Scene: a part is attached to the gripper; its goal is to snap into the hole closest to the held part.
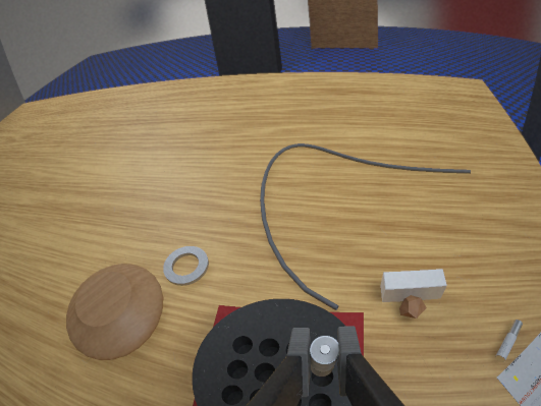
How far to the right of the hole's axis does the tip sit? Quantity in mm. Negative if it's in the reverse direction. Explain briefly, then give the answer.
Tip at (321, 365), hole at (322, 376)
Gap along the axis ≈ 23.5 mm
Pushed straight in, it lands at (322, 376)
Its miss has a component of 0.3 px to the left
Scale that way ≈ 1.51 px/mm
Offset = 0.3 / 1.51 = 0.2 mm
Answer: -0.2
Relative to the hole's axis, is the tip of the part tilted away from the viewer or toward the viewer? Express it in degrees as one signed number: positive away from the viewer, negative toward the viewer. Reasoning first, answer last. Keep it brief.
If it were straight, the part would be seen about 19° from end-on
It's seen about 9° from end-on
Its upper end leans 19 - 9 = 10° toward the viewer, so its tip points away from the viewer
Answer: 10
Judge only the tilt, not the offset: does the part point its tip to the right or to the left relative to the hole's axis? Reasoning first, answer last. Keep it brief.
Tip at (321, 365)
50 mm back along its center line: (325, 349)
If it were straight, that would be at (320, 332)
The difference has a component of 3.7 px to the right
At about 2.1 px/mm, that's 3.7 / 2.1 = 1.8 mm
Its upper end leans asin(1.8 / 50) = 2° that way, so its tip points to the left
Answer: Left
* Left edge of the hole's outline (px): (311, 376)
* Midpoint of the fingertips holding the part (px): (323, 348)
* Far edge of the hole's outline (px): (322, 366)
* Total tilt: 11°
